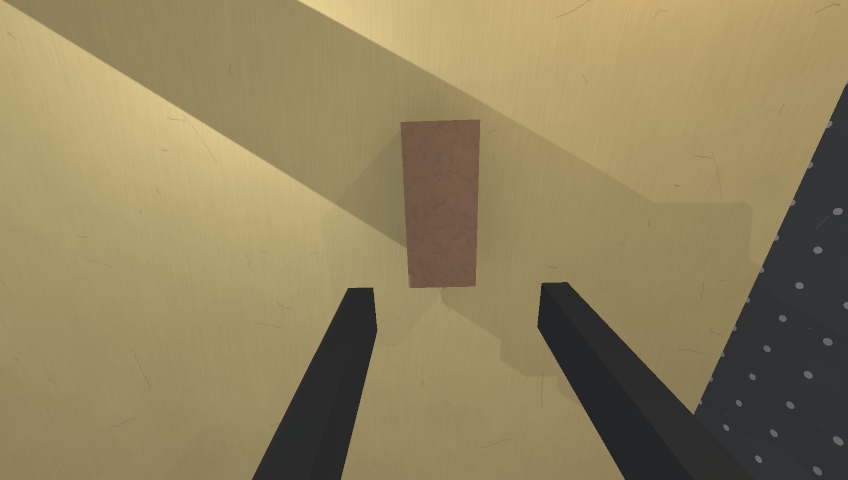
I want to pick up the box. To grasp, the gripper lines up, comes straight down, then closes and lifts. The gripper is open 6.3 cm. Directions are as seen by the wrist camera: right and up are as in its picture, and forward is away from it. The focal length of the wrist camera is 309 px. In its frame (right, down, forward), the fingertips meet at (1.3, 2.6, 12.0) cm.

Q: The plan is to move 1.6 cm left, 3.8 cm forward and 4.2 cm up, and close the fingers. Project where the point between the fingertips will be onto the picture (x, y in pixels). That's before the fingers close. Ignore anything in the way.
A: (417, 208)

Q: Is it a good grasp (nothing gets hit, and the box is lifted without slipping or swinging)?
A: Yes

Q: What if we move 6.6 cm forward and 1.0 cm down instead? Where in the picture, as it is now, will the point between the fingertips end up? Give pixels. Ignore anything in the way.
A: (445, 300)

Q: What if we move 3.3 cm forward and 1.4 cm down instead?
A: (449, 320)
